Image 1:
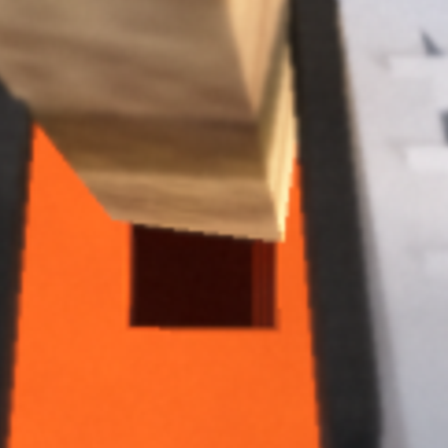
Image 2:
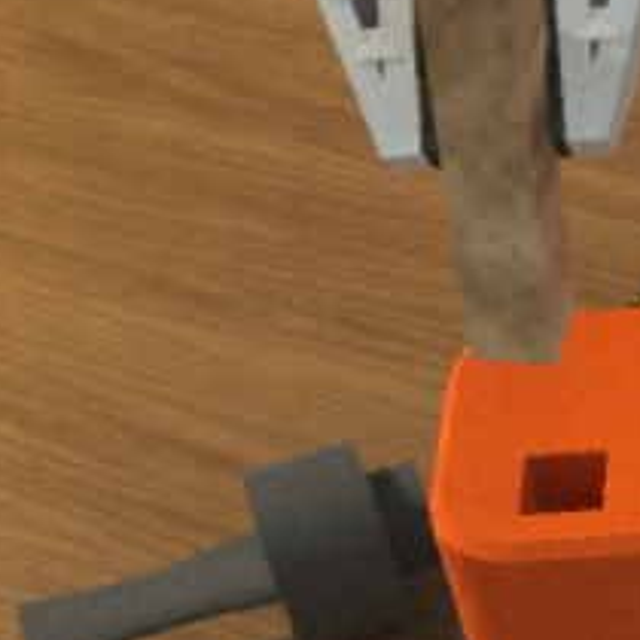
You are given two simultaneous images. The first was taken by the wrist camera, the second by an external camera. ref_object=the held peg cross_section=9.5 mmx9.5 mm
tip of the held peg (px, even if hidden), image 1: (209, 151)
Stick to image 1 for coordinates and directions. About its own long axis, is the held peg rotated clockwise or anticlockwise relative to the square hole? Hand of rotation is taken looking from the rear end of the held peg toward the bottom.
clockwise
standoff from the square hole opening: 24.7 mm
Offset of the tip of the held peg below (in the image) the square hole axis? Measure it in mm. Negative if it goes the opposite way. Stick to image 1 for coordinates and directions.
-3.1
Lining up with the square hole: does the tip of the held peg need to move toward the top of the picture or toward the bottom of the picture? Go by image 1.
down
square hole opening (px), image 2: (564, 481)
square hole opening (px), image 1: (201, 257)
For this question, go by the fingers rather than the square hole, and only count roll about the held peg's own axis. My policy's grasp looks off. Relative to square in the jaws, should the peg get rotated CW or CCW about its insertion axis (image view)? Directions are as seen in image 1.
CCW
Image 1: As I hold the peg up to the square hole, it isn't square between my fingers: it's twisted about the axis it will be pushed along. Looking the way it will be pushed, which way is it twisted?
Clockwise
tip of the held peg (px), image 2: (523, 337)
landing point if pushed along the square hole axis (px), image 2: (562, 500)
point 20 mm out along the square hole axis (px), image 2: (533, 352)
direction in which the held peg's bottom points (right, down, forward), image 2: [0.02, 0.67, 0.74]
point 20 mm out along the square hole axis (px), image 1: (207, 216)
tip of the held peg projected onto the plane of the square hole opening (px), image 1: (201, 213)
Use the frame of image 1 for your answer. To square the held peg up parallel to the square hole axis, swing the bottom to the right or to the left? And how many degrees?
left, 5 degrees
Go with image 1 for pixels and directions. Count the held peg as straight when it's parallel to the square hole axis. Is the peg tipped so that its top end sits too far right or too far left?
left
